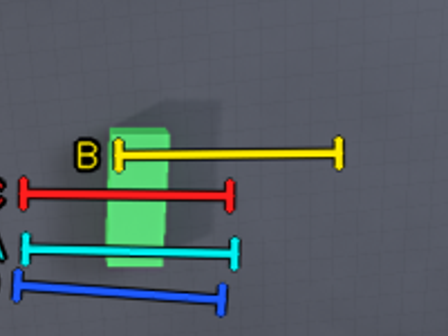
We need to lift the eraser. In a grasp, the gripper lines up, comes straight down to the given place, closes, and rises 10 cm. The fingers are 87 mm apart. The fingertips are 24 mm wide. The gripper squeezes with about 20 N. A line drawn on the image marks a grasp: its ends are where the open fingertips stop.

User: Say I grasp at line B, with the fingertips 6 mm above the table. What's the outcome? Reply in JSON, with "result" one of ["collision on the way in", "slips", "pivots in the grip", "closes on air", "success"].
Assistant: {"result": "collision on the way in"}
